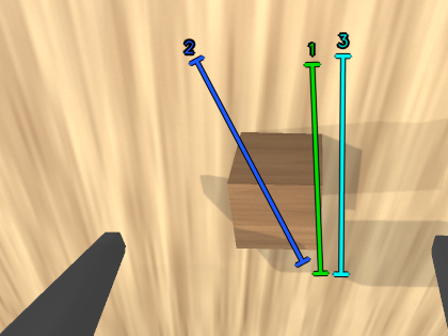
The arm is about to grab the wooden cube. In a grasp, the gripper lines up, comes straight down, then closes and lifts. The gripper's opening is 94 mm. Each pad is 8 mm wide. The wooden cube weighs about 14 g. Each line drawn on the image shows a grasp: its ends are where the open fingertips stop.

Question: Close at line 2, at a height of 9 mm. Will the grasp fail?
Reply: No
